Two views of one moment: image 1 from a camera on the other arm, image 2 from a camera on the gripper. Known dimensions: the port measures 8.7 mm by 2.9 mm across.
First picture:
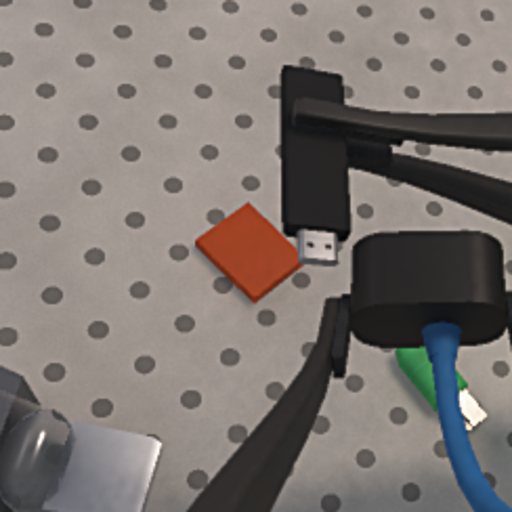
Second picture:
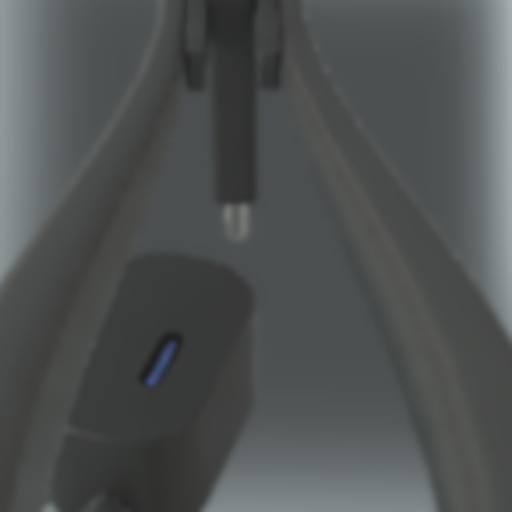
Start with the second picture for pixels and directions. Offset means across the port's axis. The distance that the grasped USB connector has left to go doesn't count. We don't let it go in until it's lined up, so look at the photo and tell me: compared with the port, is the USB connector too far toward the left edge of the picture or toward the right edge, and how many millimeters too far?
Toward the right edge, 10 mm
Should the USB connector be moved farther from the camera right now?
No
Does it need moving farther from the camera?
No.
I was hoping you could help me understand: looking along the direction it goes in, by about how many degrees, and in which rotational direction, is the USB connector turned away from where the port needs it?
19° counterclockwise
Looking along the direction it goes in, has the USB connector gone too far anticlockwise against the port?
Yes
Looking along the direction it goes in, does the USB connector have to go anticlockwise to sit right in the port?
No
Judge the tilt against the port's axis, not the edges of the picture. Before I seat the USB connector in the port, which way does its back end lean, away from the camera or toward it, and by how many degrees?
Away from the camera, by 4 degrees.
